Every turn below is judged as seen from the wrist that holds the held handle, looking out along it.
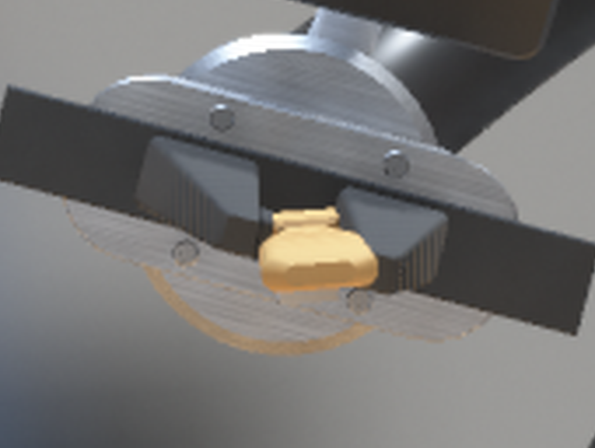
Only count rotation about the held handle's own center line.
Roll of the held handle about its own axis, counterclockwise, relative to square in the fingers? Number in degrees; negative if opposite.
-20
